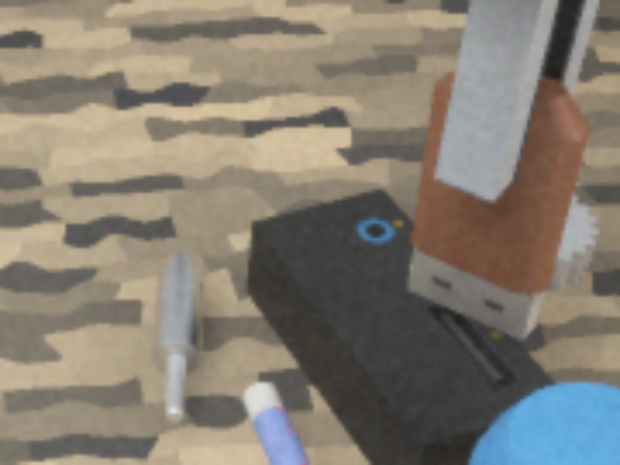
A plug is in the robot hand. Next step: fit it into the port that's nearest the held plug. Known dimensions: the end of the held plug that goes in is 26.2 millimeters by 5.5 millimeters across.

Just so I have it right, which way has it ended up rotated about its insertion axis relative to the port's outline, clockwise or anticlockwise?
Anticlockwise

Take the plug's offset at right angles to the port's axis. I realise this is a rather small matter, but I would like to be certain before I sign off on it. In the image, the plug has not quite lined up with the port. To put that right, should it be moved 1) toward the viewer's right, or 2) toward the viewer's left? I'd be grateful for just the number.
1

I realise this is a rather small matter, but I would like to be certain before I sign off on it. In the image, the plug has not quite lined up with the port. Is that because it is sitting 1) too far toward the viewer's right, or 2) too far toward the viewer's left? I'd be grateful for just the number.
2

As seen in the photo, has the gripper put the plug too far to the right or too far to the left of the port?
It has put it too far to the left.
